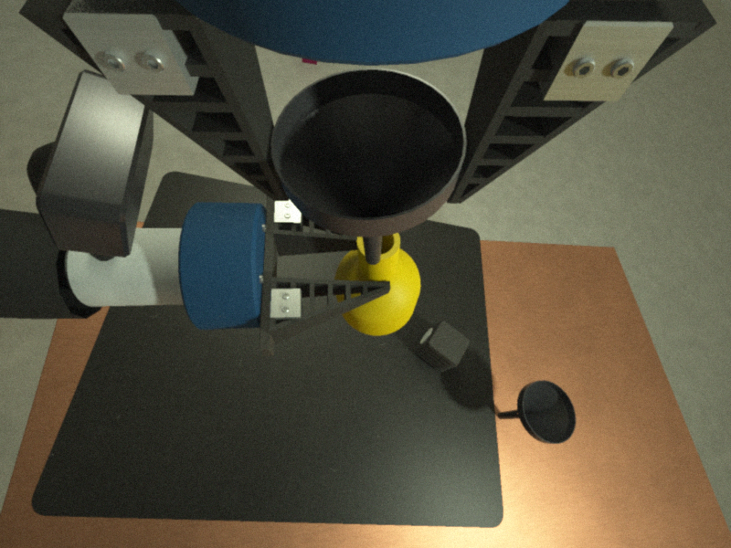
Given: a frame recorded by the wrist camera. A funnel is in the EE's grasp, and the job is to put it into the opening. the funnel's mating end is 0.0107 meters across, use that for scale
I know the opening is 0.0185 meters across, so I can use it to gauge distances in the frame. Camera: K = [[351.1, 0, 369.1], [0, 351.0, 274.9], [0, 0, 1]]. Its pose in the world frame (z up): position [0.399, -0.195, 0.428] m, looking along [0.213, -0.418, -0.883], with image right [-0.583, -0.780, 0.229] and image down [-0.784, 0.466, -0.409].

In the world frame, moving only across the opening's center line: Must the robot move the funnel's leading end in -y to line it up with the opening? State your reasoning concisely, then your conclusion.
Move right ≈ 3.0 mm, along [-0.60, -0.76, 0.24]
Move away from the camera ≈ 13.5 mm, along [0.79, -0.61, 0.03]
y: 3.0 × -0.76 + 13.5 × -0.61 = -10.5 mm
=> yes
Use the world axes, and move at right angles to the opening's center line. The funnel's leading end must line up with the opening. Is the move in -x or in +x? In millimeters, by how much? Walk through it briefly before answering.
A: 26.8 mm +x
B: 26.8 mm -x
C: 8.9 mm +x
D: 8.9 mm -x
Move right ≈ 3.0 mm, along [-0.60, -0.76, 0.24]
Move away from the camera ≈ 13.5 mm, along [0.79, -0.61, 0.03]
x: 3.0 × -0.6 + 13.5 × 0.79 = 8.9 mm
=> C
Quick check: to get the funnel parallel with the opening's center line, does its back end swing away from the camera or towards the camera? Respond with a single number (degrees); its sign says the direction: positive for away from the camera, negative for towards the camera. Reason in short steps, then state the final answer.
Tip at (373, 258)
50 mm back along its center line: (371, 208)
If it were straight, that would be at (373, 206)
The difference has a component of 1.7 px towards the camera
At about 1.97 px/mm, that's 1.7 / 1.97 = 0.9 mm
Its back end leans asin(0.9 / 50) = 1° that way, so its tip points away from the camera
=> 1
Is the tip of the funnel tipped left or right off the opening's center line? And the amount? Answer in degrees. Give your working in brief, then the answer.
Tip at (373, 258)
50 mm back along its center line: (371, 208)
If it were straight, that would be at (373, 206)
The difference has a component of 2.1 px left
At about 2.34 px/mm, that's 2.1 / 2.34 = 0.9 mm
Its back end leans asin(0.9 / 50) = 1° that way, so its tip points right
=> 1° right
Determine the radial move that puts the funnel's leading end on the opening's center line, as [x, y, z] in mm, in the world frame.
[8.9, -10.6, 1.2]
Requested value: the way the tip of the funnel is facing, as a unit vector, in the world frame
[-0.12, -0.23, -0.97]
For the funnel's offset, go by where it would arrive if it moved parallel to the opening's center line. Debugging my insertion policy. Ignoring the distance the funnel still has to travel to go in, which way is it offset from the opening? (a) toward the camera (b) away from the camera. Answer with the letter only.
a
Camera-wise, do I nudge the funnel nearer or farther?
farther
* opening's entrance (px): (378, 240)
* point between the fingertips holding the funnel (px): (368, 193)
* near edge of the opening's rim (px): (378, 254)
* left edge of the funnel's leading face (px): (365, 257)
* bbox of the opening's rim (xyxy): [362, 226, 394, 254]
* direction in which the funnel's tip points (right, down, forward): [0.03, 0.38, 0.93]
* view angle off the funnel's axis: 25°
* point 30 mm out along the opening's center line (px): (379, 211)
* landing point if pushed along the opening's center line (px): (373, 261)
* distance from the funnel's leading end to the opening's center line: 13.9 mm
